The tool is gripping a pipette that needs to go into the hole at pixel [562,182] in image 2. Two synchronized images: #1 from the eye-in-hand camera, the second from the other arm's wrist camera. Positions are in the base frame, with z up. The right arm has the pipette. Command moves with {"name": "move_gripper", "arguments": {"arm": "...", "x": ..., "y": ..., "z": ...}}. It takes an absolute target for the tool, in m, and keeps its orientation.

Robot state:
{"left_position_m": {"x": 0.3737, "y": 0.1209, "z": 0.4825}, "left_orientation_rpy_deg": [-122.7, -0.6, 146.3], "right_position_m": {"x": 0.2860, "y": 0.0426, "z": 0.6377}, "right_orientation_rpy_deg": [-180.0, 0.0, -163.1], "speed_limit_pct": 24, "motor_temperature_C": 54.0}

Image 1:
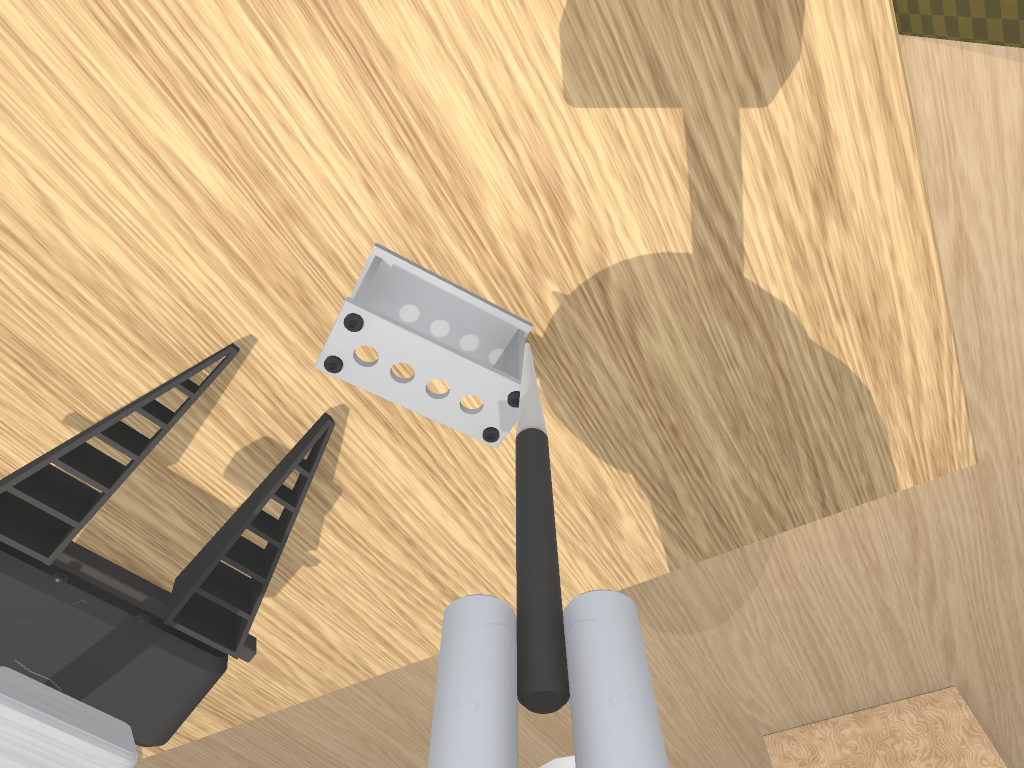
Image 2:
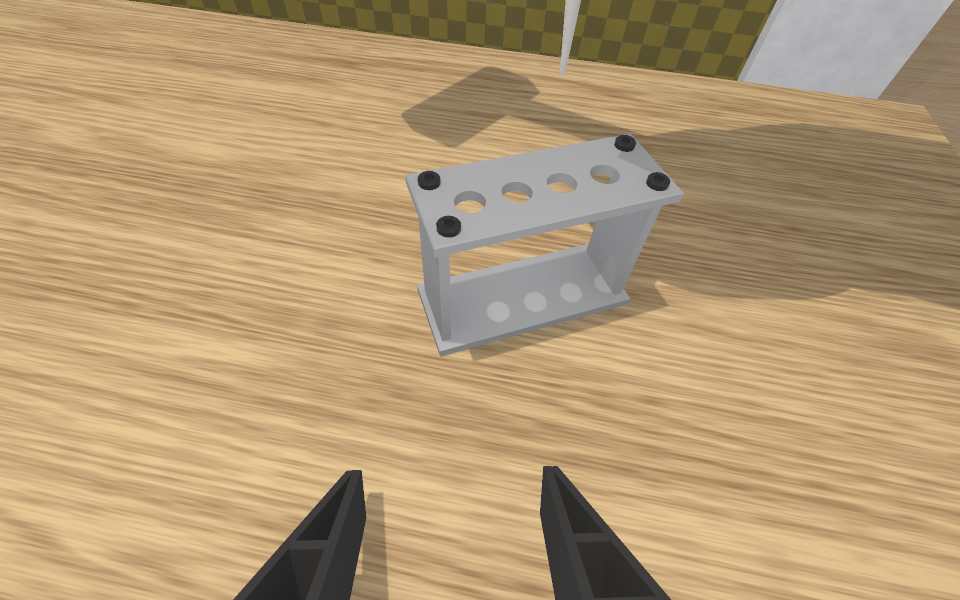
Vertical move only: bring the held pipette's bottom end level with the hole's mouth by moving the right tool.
{"name": "move_gripper", "arguments": {"arm": "right", "x": 0.2860, "y": 0.0426, "z": 0.6272}}
